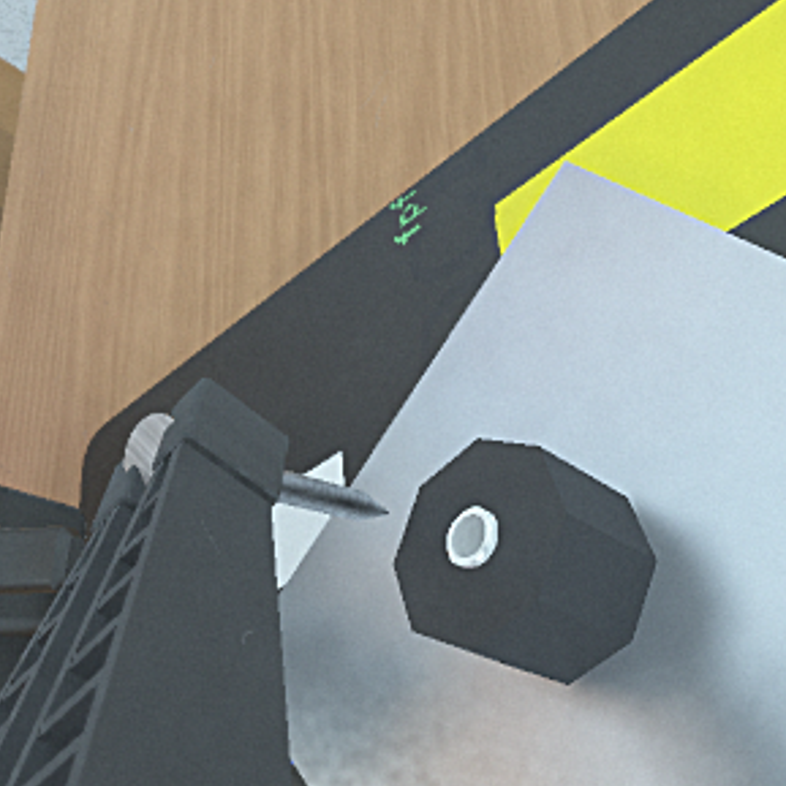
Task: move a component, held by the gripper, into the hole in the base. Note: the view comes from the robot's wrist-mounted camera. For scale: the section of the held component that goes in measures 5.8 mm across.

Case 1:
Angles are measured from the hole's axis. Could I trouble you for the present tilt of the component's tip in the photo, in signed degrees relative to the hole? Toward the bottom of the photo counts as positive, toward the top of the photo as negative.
-6°

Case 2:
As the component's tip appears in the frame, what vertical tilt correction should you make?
Tip tilted down

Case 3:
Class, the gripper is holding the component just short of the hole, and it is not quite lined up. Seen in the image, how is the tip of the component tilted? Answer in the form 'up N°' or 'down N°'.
up 6°

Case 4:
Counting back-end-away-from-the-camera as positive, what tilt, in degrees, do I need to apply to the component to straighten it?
12 degrees

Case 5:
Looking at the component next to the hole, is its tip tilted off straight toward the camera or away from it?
Its tip is tilted off away from the camera.

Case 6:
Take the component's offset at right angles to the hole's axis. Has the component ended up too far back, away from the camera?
Yes
